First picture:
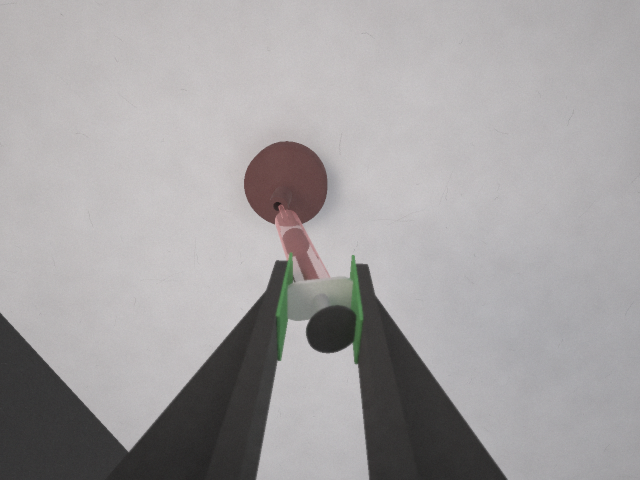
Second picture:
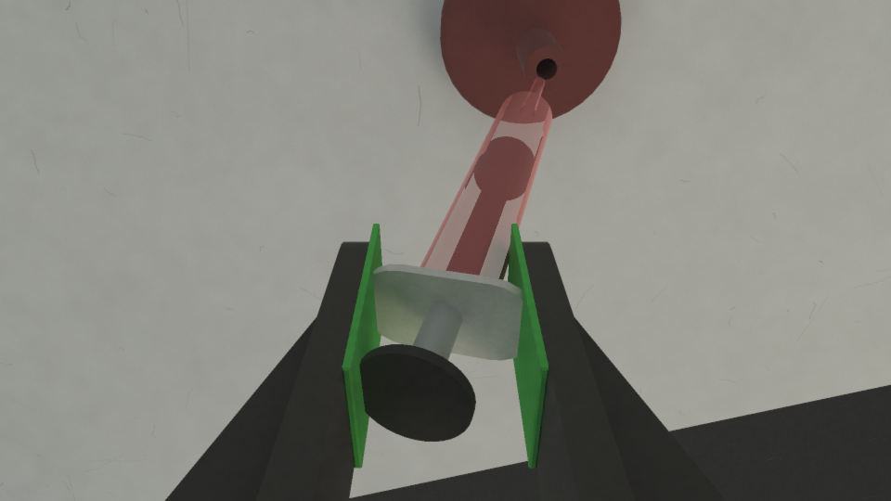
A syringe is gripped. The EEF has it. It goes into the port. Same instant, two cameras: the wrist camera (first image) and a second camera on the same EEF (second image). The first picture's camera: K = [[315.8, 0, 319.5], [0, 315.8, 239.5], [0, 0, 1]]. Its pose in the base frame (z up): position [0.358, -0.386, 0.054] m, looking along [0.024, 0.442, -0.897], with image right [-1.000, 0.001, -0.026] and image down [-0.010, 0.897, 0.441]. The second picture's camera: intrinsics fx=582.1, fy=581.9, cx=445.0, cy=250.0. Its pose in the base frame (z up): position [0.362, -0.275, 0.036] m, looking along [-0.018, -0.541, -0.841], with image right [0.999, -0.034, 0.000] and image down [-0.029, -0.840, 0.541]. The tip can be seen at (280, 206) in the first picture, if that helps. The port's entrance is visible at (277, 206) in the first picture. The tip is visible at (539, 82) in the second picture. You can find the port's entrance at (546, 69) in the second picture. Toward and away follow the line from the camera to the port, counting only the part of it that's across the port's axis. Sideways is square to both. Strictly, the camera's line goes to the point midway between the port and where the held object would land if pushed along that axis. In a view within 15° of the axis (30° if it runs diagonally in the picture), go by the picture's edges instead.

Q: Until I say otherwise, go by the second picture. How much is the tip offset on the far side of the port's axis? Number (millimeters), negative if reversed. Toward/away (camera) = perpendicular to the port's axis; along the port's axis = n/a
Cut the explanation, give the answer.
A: 0.4
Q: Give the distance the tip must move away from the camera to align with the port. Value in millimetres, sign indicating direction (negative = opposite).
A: -0.4
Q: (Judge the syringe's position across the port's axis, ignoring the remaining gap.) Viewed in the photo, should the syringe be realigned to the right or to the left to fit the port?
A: Right
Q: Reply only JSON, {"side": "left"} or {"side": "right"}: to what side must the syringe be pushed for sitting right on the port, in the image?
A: {"side": "right"}
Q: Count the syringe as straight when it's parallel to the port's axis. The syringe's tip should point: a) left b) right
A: a
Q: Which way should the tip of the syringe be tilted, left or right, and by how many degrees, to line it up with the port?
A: Left, 14 degrees
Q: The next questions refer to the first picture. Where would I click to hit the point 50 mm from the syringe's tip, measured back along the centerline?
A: (295, 241)
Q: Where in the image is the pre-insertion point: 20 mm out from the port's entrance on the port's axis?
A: (272, 219)
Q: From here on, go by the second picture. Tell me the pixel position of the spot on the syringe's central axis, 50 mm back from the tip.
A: (505, 166)
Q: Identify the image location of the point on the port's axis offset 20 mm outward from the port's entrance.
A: (558, 92)
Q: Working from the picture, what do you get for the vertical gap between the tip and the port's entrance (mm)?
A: 5.7 mm
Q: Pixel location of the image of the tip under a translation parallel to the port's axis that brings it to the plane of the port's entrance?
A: (536, 76)
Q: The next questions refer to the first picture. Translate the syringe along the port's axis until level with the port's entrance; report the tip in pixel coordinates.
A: (282, 203)
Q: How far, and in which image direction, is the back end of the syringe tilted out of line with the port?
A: 13° to the right
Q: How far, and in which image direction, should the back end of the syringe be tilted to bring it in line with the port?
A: 13° to the left
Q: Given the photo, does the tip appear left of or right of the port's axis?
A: Right
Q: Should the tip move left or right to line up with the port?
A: Left
